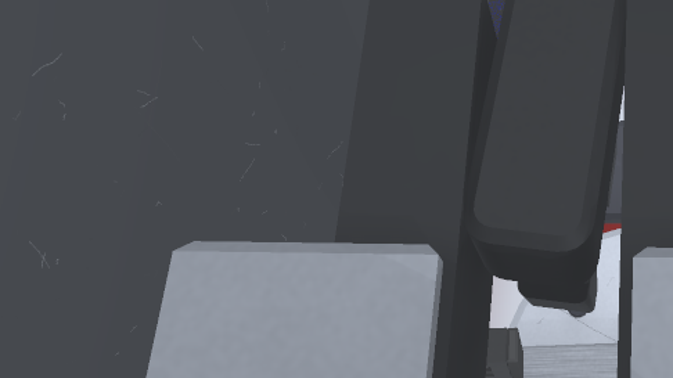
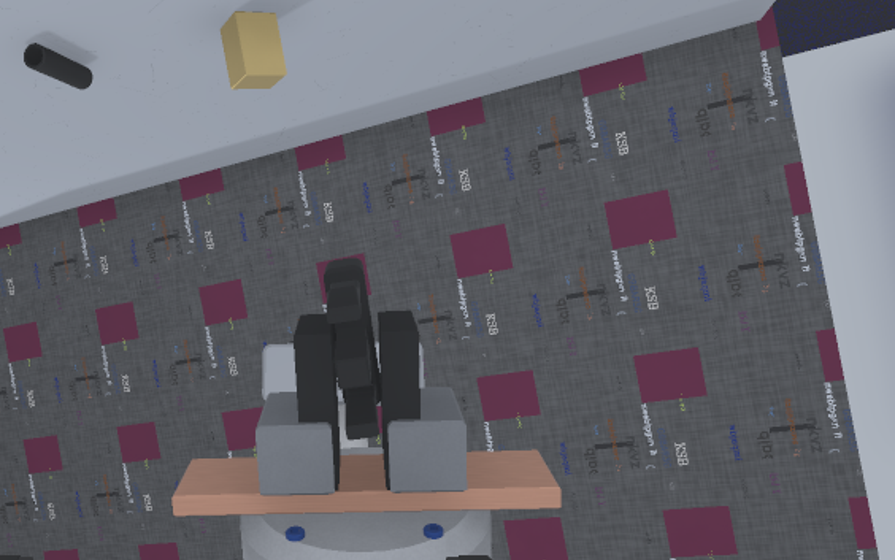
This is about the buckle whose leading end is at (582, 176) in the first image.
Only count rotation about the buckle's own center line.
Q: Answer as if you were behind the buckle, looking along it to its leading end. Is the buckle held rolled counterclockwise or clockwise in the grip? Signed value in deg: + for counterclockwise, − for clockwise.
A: -6
